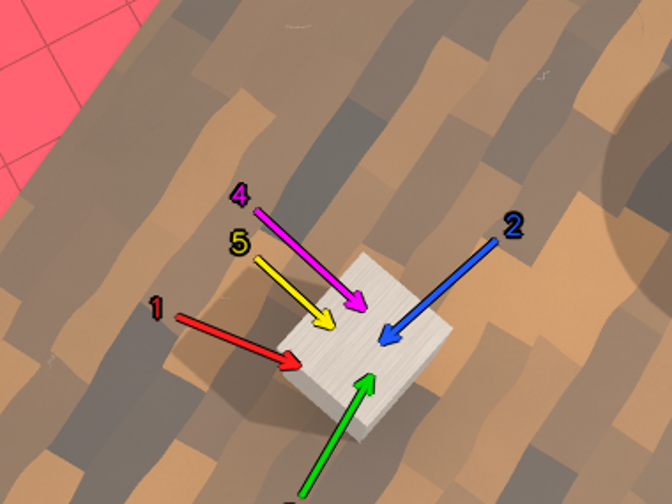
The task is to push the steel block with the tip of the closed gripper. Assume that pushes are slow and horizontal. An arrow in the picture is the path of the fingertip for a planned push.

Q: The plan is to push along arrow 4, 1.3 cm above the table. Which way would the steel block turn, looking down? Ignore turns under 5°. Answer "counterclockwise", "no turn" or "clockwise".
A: clockwise
